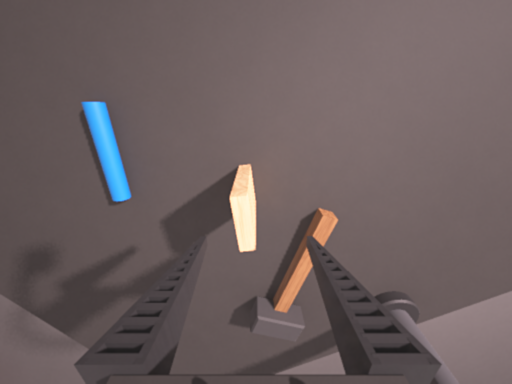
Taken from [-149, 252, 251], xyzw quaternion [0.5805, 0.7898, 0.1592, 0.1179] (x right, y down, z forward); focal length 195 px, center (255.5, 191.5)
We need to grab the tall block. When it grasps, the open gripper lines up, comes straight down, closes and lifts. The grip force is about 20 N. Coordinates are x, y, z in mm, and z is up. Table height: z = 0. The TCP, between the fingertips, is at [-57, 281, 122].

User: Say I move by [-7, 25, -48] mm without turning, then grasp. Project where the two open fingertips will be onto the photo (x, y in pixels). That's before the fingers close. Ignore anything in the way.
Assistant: [243, 213] and [320, 212]

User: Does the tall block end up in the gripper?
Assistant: No.

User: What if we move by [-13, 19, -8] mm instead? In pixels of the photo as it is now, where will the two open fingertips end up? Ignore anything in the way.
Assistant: [235, 228] and [332, 228]

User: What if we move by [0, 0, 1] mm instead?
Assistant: [206, 241] and [306, 241]
